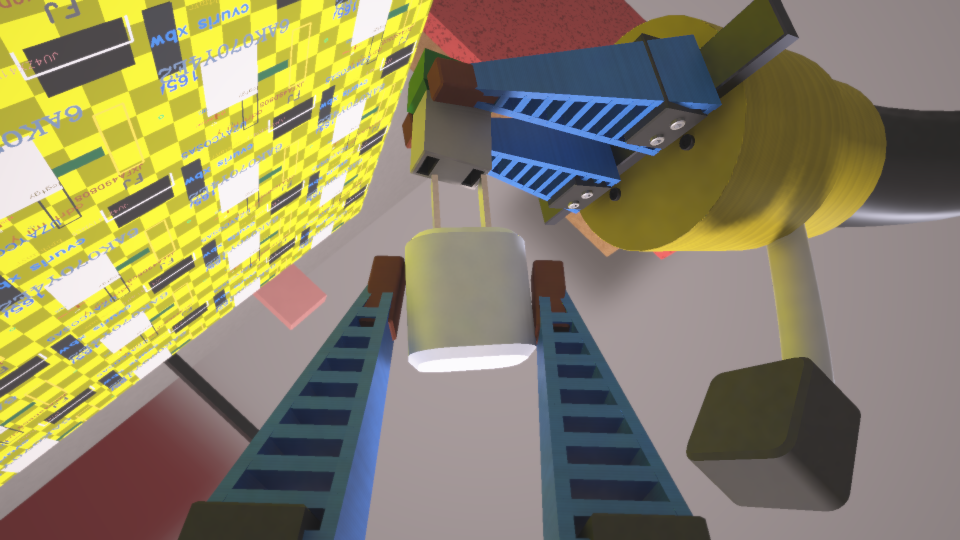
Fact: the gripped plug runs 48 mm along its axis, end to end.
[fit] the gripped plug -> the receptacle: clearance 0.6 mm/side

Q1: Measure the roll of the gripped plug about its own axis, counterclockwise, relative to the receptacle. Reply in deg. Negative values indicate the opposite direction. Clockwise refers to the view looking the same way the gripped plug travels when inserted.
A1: +18

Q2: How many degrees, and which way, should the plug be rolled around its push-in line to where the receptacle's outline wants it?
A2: 18° clockwise.

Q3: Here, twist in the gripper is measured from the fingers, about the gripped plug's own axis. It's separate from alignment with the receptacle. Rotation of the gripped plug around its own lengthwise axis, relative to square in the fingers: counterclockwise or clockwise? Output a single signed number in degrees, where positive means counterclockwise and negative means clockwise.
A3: -9

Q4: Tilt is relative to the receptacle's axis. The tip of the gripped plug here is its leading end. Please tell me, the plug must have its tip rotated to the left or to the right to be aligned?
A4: To the right.

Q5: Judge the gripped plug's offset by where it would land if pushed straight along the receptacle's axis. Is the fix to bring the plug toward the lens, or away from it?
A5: Toward the lens, 0.9 mm.

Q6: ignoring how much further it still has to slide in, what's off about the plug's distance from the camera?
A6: it's too far

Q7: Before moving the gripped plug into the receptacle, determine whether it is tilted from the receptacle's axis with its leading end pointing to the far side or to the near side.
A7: Near side

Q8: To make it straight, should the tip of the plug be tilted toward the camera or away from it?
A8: The tip should be tilted 4° away from the camera.

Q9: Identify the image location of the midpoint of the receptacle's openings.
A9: [450, 172]

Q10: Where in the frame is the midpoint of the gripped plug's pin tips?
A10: [458, 179]

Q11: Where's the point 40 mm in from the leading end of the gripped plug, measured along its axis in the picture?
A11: [469, 328]

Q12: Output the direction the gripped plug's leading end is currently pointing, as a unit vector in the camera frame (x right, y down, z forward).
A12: [-0.08, -0.95, 0.31]

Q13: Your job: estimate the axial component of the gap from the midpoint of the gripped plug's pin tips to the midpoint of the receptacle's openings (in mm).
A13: 1.5 mm

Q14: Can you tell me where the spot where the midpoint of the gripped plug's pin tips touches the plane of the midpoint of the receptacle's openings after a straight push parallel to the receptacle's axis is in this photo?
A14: [458, 174]

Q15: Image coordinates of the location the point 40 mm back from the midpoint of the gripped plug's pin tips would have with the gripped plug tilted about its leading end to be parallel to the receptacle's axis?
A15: [456, 325]

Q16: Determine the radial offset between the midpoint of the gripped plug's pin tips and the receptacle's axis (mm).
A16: 2.2 mm
